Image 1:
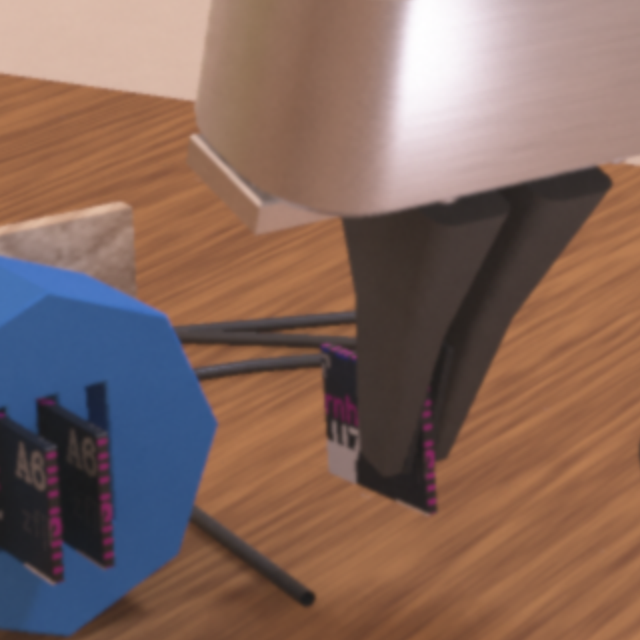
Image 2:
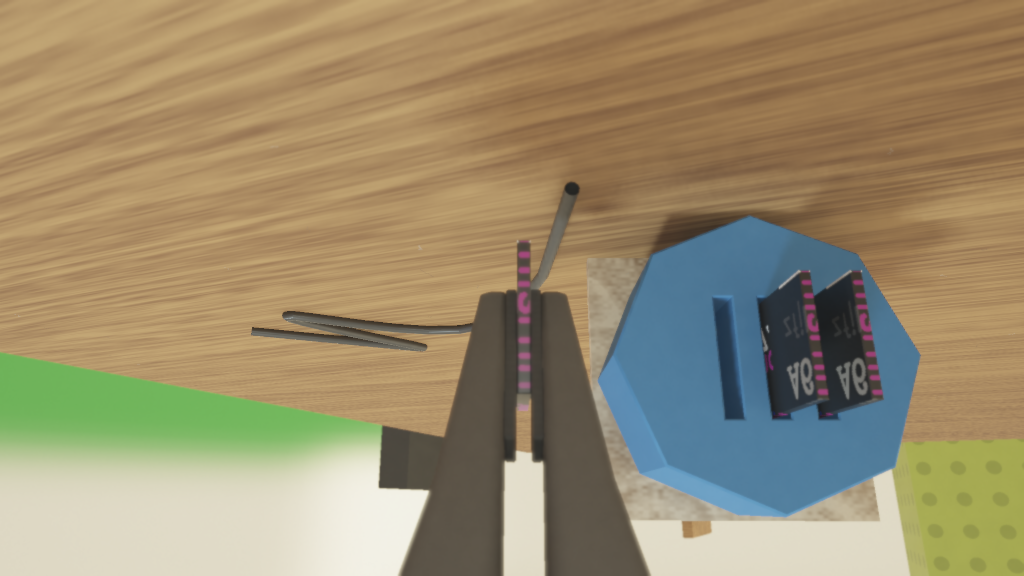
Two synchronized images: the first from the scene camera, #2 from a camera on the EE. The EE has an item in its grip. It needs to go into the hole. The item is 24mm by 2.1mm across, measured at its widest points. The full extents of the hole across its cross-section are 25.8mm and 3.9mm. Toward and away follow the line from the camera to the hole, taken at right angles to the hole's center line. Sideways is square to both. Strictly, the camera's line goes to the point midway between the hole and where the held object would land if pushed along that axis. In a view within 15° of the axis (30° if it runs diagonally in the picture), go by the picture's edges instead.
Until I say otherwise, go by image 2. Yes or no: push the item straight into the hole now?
No. Swing the item's rear end 3 degrees toward the top of the picture, pivoting on its leading end. Move the item 43.0 mm to the right. Then push it straight in.
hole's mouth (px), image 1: (100, 454)
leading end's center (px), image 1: (328, 407)
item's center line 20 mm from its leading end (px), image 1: (390, 432)
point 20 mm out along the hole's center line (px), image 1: (158, 489)
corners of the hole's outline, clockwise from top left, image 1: (86, 387), (106, 382), (114, 520), (94, 526)
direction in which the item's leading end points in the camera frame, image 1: [-0.60, -0.15, 0.78]
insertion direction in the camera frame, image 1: [-0.61, -0.20, 0.77]
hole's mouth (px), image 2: (728, 355)
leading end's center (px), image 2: (522, 349)
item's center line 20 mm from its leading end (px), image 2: (523, 330)
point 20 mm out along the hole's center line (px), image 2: (762, 331)
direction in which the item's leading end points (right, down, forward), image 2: [0.01, 0.26, 0.97]
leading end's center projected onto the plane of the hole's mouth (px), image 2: (522, 356)
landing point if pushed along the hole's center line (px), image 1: (309, 397)
